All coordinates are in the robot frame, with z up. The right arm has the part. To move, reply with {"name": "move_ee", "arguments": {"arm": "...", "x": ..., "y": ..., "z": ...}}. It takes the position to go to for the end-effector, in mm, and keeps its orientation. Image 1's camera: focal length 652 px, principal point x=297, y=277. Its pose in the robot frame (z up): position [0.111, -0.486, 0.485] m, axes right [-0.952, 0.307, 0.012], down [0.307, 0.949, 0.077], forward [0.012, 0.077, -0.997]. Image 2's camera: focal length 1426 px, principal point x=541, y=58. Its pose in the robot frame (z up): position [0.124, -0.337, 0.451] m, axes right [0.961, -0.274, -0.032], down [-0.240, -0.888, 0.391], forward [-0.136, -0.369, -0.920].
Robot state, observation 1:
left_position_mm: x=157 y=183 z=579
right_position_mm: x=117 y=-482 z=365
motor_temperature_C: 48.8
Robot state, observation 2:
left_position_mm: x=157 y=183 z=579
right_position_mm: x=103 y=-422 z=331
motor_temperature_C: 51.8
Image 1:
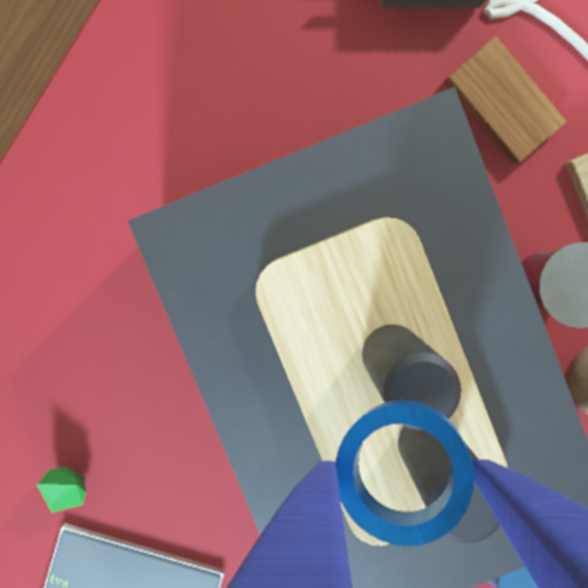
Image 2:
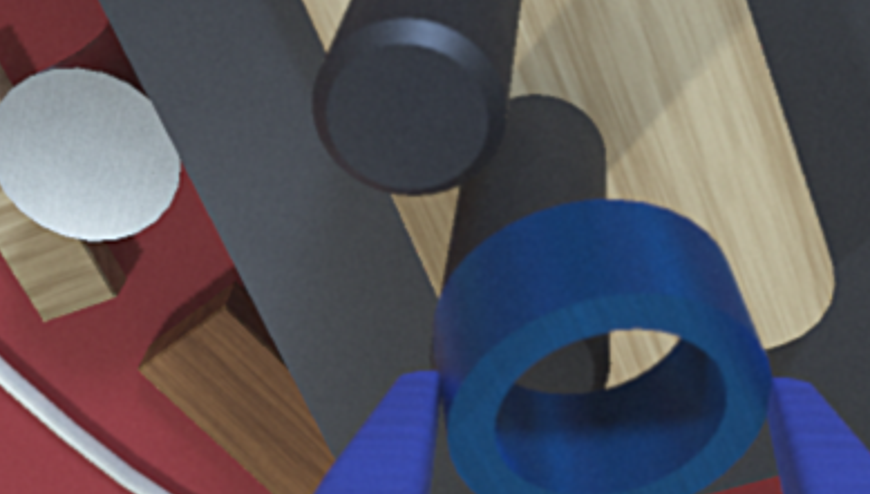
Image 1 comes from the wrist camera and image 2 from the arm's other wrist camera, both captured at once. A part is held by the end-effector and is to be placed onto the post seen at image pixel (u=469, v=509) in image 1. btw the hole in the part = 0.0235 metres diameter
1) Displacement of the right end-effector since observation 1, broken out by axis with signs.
x=-14 y=60 z=-34
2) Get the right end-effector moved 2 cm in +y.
{"name": "move_ee", "arguments": {"arm": "right", "x": 103, "y": -402, "z": 331}}
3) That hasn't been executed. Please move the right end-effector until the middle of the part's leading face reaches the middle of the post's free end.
{"name": "move_ee", "arguments": {"arm": "right", "x": 89, "y": -399, "z": 320}}
